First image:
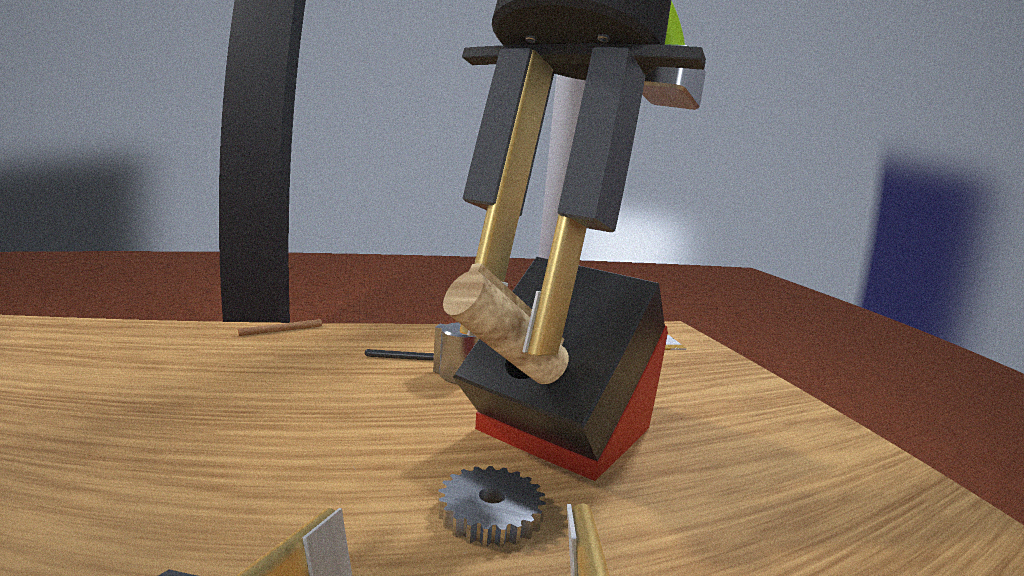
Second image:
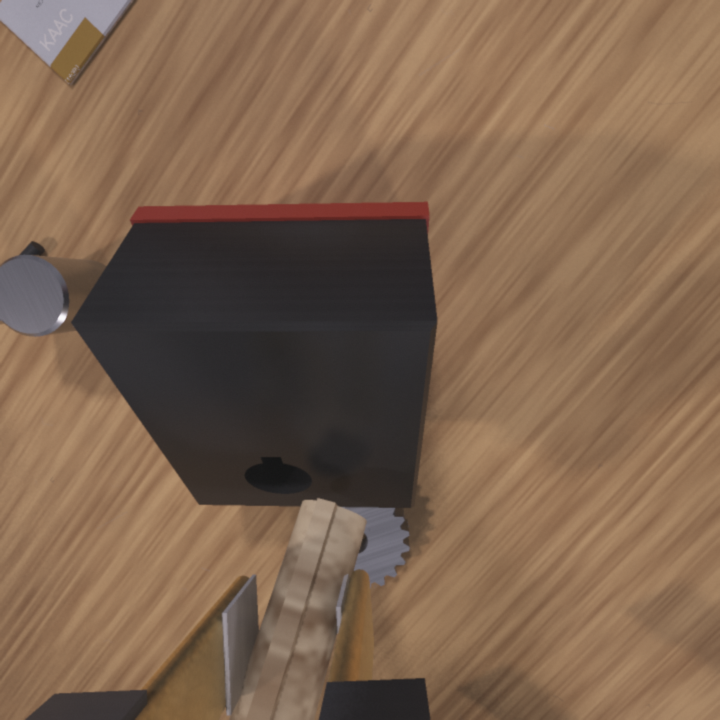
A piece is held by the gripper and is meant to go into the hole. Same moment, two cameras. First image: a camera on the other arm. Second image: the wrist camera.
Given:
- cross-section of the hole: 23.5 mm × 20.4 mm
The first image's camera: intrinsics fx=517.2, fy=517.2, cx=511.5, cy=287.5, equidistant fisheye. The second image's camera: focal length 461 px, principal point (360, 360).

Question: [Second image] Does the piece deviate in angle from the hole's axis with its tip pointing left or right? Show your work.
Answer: Tip at (334, 511)
30 mm back along its center line: (299, 626)
If it were straight, that would be at (326, 628)
The difference has a component of 25.4 px left
At about 3.93 px/mm, that's 25.4 / 3.93 = 6.5 mm
Its rear end leans asin(6.5 / 30) = 13° that way, so its tip points right
=> right
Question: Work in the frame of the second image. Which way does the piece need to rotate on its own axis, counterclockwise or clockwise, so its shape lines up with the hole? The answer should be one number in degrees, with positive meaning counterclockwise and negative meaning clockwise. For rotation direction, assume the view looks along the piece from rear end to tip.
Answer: -3
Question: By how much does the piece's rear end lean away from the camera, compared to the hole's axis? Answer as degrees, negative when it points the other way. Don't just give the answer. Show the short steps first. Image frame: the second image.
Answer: If it were straight, the piece would be seen about 67° from end-on
It's seen about 80° from end-on
Its rear end leans 80 - 67 = 13° away from the camera, so its tip points towards the camera
=> 13
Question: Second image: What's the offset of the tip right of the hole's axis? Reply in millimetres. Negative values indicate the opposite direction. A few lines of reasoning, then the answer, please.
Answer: Tip at (334, 511), hole at (278, 479)
Gap along the axis ≈ 9.2 mm
Pushed straight in, it lands at (336, 482)
Its miss has a component of 58.1 px right
Scale that way ≈ 3.3 px/mm
Offset = 58.1 / 3.3 = 17.6 mm
=> 17.6
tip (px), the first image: (549, 364)
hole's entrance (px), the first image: (525, 361)
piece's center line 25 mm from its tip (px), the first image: (516, 337)
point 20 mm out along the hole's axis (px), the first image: (512, 336)
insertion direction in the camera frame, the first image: [0.30, 0.66, 0.69]
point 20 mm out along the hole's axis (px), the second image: (267, 546)
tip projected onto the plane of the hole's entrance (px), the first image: (554, 375)
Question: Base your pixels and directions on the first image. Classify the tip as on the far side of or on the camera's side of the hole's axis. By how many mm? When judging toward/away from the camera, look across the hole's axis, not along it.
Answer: 14.9 mm to the camera's side
